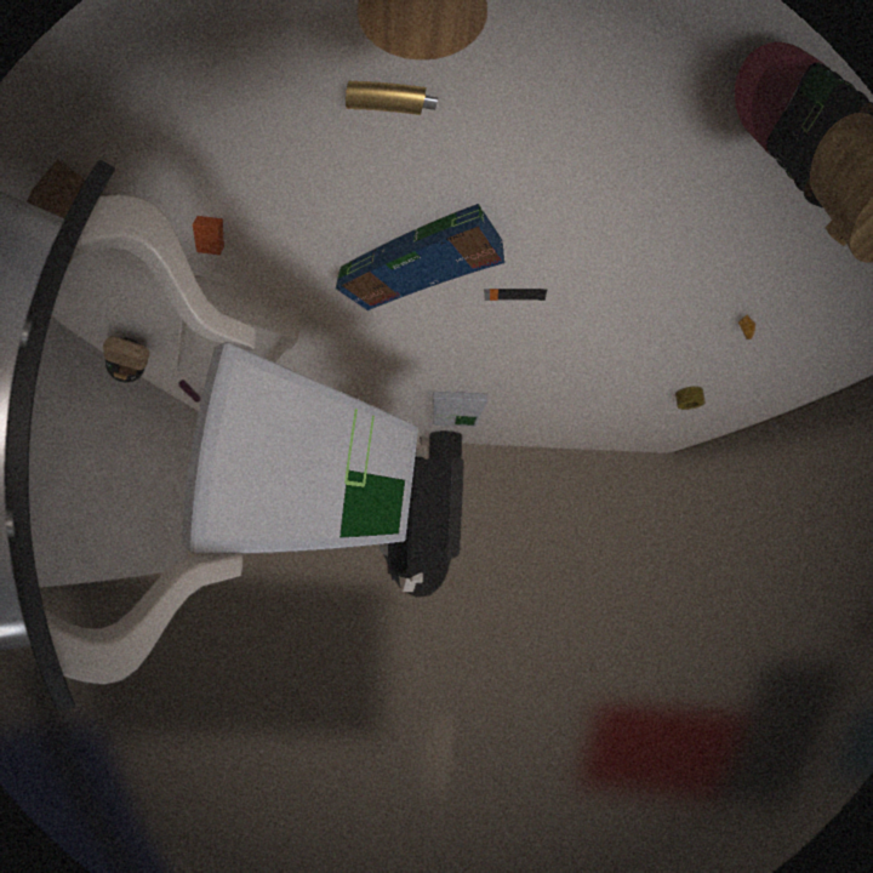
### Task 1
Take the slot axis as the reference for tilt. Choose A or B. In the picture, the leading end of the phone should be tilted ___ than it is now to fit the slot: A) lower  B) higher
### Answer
B
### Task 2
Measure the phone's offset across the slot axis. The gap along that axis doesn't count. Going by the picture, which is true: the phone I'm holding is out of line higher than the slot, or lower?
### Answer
higher
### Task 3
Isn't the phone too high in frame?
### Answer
Yes
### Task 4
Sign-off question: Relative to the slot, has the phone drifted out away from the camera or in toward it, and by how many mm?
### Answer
In toward the camera, 11.2 mm
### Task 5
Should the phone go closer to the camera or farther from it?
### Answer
Farther
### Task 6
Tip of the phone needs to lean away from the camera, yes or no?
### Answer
No
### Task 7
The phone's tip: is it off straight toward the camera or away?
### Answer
Away, by 2°.
